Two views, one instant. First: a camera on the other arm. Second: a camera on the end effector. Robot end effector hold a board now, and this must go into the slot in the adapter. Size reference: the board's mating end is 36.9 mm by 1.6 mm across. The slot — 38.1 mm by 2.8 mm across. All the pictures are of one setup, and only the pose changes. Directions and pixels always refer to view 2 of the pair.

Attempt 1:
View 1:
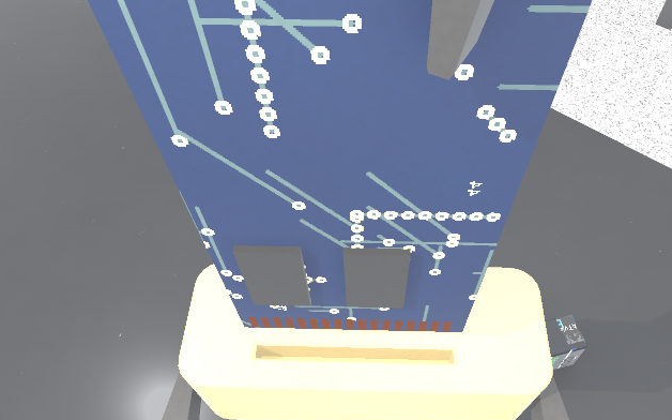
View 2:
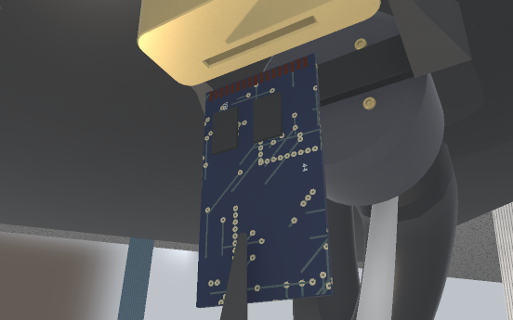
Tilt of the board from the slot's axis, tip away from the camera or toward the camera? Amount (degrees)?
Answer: toward, 0.1 deg
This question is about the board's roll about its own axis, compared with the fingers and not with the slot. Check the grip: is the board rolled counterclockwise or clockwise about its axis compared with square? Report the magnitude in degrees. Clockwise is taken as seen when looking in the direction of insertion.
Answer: counterclockwise, 27.1 deg
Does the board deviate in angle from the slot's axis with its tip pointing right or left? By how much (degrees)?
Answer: right, 0.1 deg
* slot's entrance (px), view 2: (257, 43)

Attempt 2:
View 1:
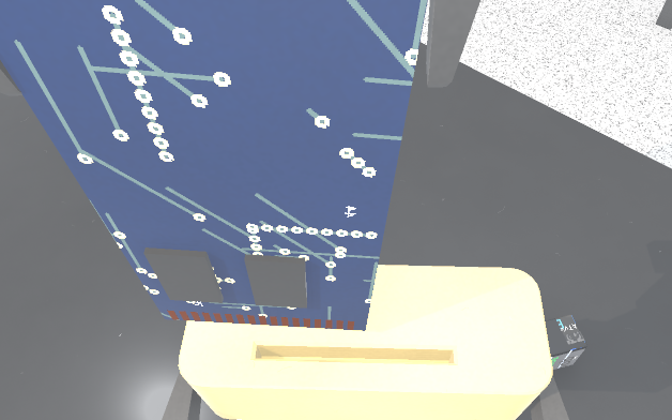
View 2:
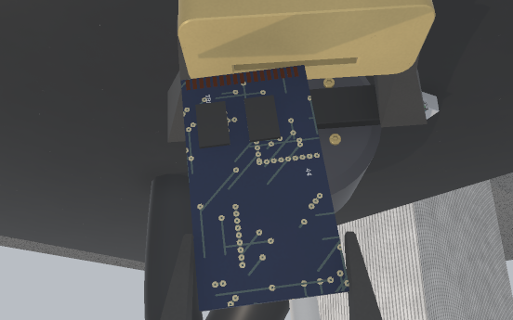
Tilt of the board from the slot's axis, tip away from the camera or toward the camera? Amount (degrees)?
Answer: toward, 1.4 deg
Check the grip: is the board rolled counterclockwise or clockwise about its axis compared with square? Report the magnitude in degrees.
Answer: clockwise, 0.1 deg
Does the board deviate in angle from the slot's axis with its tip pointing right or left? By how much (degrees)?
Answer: left, 4.4 deg
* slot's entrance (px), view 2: (295, 65)

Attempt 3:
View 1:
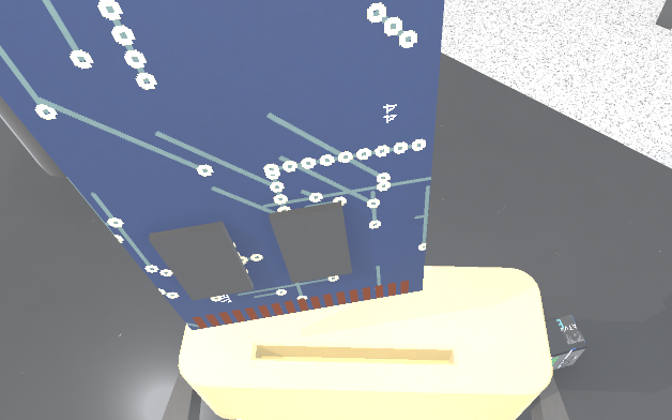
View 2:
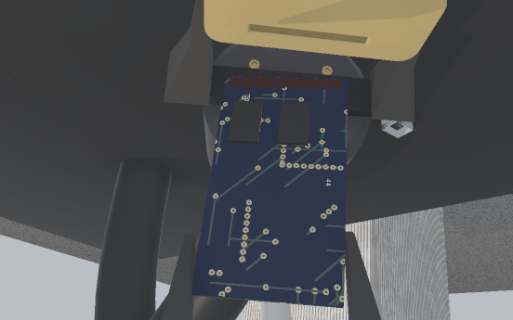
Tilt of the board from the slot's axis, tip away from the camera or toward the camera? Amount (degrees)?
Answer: away, 1.1 deg
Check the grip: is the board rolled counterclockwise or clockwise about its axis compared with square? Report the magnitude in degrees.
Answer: counterclockwise, 2.8 deg
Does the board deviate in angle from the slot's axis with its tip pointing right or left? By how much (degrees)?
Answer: right, 3.5 deg
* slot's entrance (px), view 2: (309, 35)

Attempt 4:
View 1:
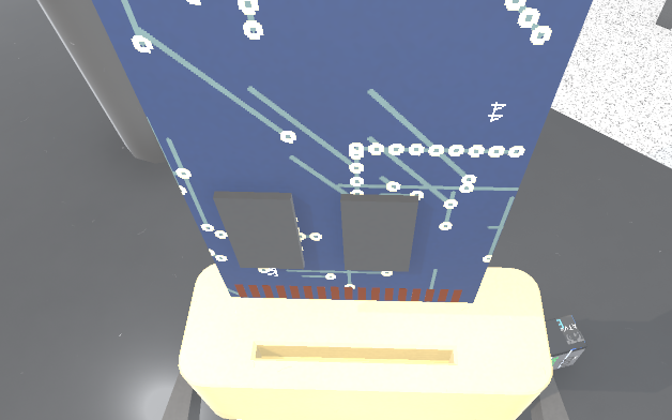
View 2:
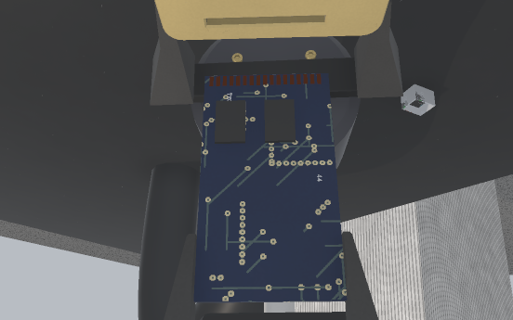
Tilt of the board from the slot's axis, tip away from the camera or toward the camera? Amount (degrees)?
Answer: 0.0 deg
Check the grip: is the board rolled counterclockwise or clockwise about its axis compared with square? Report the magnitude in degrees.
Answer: 0.0 deg
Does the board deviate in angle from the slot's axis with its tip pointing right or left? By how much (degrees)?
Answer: 0.0 deg
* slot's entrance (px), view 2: (265, 21)

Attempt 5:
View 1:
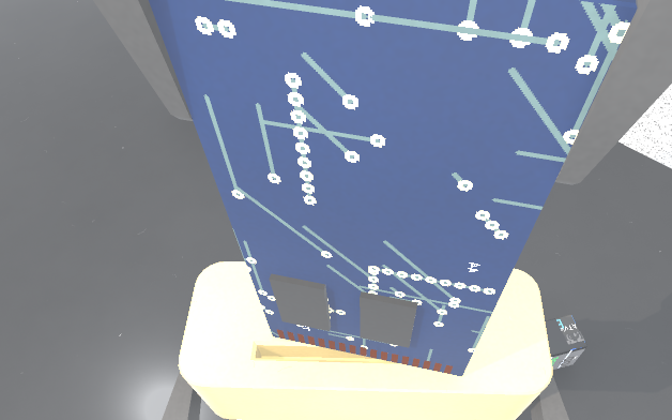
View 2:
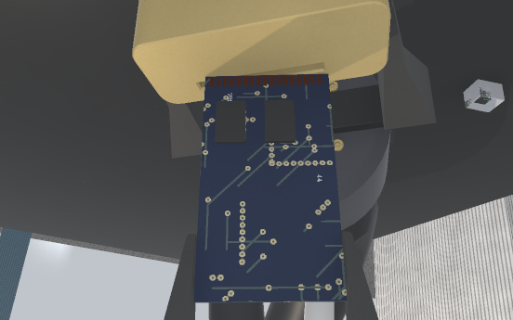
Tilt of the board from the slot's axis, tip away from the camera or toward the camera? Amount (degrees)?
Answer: away, 0.3 deg
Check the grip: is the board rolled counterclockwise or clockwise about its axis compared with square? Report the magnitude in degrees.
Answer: 0.0 deg
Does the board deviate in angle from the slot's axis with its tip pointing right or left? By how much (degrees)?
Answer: right, 0.1 deg
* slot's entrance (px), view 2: (259, 77)
